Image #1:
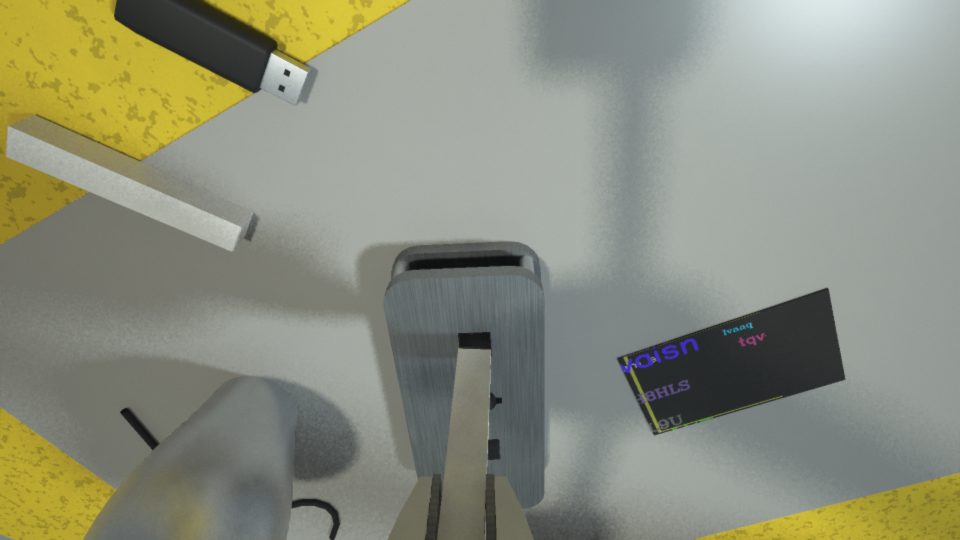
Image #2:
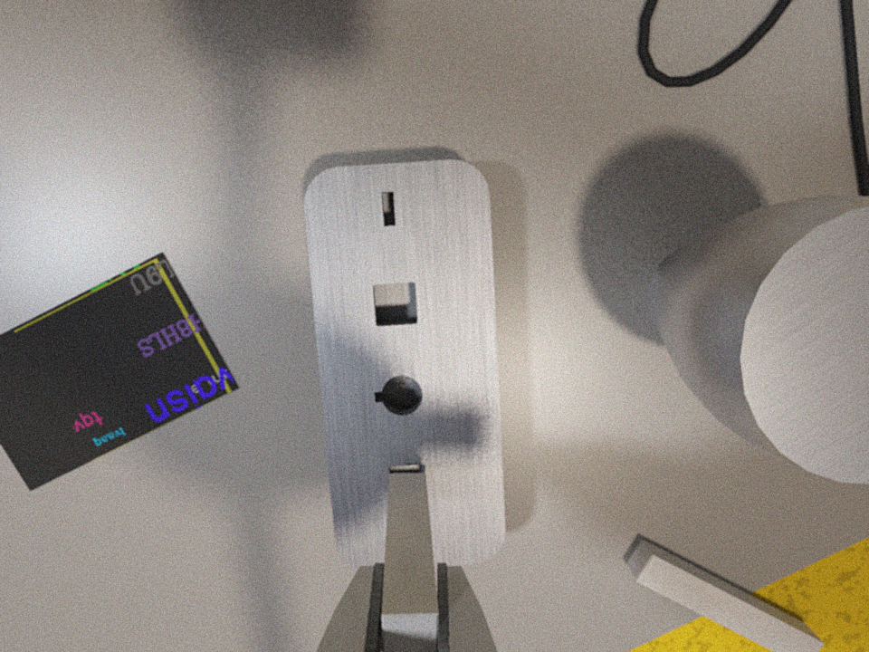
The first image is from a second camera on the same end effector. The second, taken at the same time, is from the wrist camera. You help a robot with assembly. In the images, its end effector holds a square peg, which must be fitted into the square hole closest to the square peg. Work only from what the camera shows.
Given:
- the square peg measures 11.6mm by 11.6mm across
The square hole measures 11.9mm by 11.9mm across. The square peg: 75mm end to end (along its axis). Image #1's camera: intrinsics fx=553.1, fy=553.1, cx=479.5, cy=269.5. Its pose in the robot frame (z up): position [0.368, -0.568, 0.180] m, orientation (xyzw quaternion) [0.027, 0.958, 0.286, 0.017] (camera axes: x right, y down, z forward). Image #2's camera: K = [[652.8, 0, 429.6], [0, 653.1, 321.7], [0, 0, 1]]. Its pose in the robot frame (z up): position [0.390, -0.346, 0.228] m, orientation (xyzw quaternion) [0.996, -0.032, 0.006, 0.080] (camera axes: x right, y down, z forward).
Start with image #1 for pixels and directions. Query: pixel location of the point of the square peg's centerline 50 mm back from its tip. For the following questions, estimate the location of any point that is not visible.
(466, 480)

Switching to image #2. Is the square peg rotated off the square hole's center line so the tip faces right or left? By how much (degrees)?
left, 1 deg

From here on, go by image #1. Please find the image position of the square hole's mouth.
(475, 344)

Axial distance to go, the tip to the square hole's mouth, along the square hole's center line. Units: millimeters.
7.6 mm

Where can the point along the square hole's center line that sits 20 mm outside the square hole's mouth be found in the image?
(473, 383)

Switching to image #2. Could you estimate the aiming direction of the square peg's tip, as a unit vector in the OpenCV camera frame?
[-0.04, -0.16, 0.99]

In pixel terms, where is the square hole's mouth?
(408, 482)

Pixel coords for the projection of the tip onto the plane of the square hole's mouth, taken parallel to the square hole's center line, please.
(407, 480)

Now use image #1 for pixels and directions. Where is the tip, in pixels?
(474, 360)

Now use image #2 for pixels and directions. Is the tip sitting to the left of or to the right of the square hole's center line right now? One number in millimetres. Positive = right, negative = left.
-0.1

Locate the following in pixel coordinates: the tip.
(407, 489)

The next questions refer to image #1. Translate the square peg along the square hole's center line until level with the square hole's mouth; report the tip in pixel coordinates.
(475, 346)

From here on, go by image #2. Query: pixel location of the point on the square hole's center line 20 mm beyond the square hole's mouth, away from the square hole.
(407, 509)

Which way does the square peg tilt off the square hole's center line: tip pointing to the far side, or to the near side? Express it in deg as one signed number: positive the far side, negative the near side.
0

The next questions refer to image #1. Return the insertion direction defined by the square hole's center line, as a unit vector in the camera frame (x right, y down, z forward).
[0.02, -0.55, 0.84]

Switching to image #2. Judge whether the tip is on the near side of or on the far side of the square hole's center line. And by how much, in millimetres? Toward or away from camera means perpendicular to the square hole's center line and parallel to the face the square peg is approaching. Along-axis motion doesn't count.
near side, 0.8 mm

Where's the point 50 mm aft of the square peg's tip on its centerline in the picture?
(409, 574)

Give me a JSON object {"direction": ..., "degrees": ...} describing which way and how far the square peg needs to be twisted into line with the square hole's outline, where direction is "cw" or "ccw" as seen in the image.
{"direction": "ccw", "degrees": 4}

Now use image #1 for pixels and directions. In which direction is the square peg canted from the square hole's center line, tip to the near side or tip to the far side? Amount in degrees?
0 deg
